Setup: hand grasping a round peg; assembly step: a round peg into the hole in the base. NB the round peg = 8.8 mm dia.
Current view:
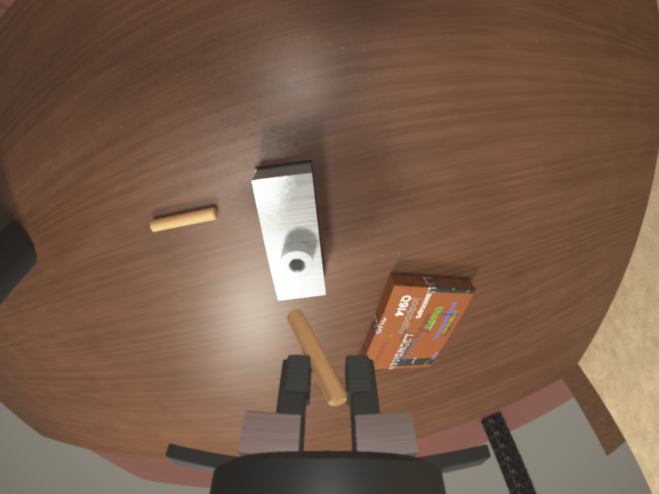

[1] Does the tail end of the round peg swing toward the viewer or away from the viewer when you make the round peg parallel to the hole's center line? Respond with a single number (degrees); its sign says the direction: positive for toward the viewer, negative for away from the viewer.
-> 3
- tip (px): (294, 314)
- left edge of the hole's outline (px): (289, 265)
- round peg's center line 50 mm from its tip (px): (336, 395)
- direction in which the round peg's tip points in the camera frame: [-0.42, -0.53, 0.74]
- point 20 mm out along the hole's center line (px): (297, 285)
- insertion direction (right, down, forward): [-0.10, -0.52, 0.85]
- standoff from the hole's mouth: 43.0 mm
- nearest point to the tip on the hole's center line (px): (297, 314)
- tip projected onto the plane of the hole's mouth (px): (293, 265)
